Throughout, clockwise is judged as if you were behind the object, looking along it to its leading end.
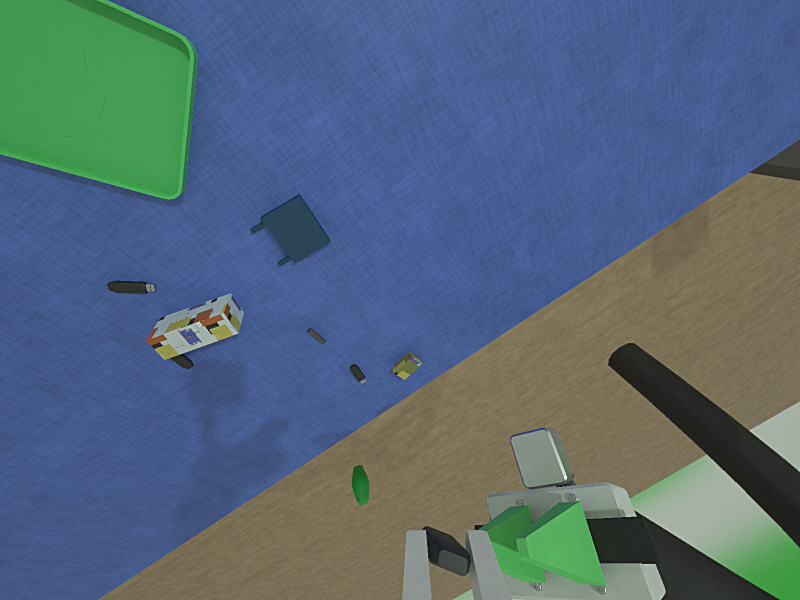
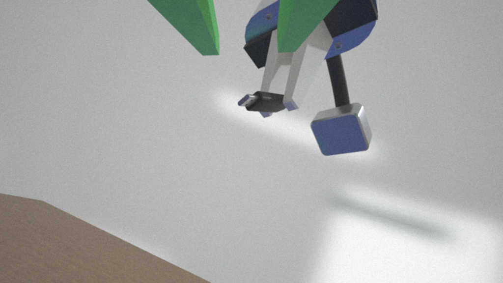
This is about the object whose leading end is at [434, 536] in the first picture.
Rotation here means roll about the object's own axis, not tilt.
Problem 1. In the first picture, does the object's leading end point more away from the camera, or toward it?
Away
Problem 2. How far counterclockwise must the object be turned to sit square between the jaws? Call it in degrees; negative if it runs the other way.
+19
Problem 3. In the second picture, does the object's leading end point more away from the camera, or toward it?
Toward
